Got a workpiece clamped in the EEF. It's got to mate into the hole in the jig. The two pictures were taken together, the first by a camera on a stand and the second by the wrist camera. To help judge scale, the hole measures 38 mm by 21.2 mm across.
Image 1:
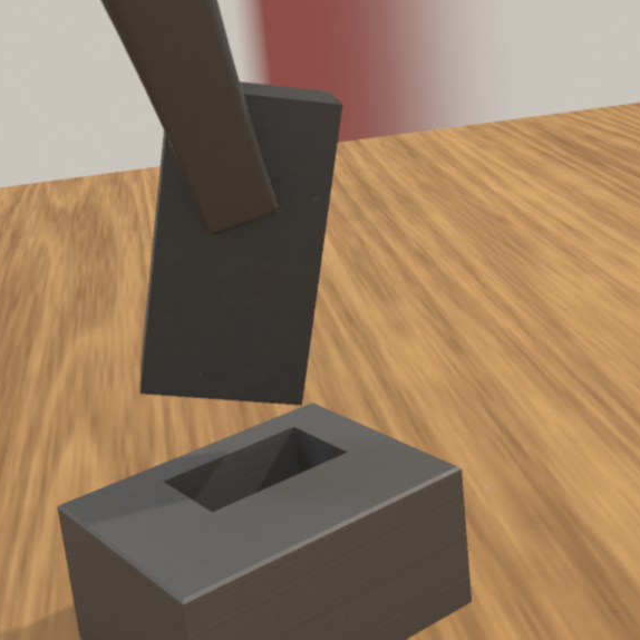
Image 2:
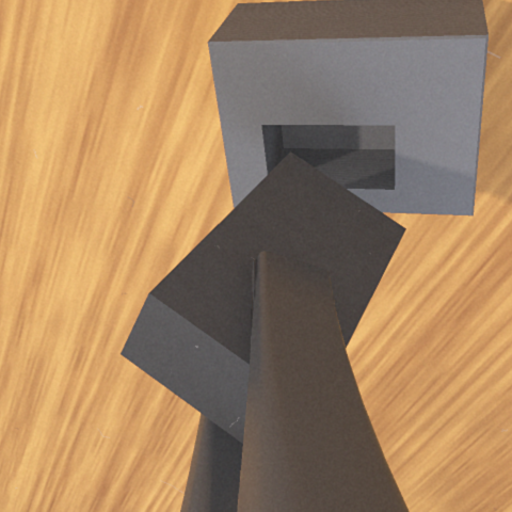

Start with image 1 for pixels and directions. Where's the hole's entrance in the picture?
(256, 466)
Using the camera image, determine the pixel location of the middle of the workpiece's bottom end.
(219, 383)
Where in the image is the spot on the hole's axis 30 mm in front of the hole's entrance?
(240, 346)
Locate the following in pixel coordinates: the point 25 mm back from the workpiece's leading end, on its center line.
(231, 280)
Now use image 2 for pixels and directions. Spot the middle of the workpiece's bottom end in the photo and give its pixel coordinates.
(331, 215)
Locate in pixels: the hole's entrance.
(328, 157)
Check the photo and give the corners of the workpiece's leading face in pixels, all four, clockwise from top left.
(290, 151), (406, 228), (369, 277), (261, 203)
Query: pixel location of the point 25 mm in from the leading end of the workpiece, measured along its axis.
(297, 262)
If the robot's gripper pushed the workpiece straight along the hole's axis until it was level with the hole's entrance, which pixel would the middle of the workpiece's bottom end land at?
(339, 176)
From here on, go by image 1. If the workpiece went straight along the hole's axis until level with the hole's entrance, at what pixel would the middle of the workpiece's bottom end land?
(229, 462)
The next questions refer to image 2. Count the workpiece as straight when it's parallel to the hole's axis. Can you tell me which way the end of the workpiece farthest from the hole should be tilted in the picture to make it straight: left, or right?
Right
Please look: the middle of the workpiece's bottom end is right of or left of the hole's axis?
Right
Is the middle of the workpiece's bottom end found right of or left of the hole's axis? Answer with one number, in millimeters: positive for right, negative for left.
4.5
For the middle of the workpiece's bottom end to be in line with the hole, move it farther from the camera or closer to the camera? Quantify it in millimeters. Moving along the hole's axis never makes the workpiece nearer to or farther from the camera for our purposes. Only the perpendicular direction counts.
5.6 mm closer
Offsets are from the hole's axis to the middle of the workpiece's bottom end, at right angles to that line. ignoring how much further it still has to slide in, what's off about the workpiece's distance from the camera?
it's too far
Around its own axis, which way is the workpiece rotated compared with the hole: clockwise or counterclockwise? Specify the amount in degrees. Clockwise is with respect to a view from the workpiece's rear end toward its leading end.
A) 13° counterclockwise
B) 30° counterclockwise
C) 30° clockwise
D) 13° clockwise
C
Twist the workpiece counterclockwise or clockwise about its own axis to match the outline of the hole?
Counterclockwise
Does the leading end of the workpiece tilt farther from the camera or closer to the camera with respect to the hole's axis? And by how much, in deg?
4° farther
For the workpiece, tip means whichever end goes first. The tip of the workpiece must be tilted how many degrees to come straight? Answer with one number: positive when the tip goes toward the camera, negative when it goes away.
+4°
